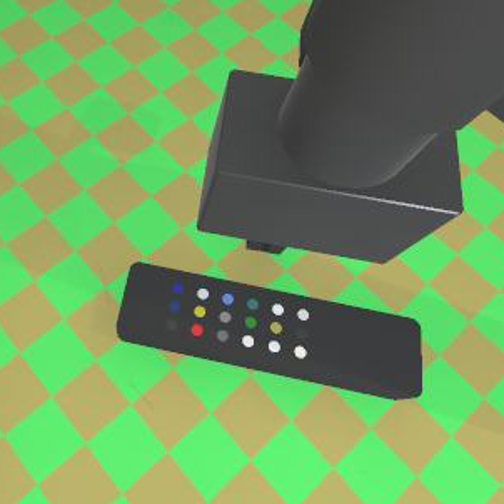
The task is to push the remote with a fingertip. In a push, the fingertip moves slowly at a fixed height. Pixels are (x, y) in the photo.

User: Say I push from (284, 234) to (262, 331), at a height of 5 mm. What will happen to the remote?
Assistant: It slides along with almost no turn.
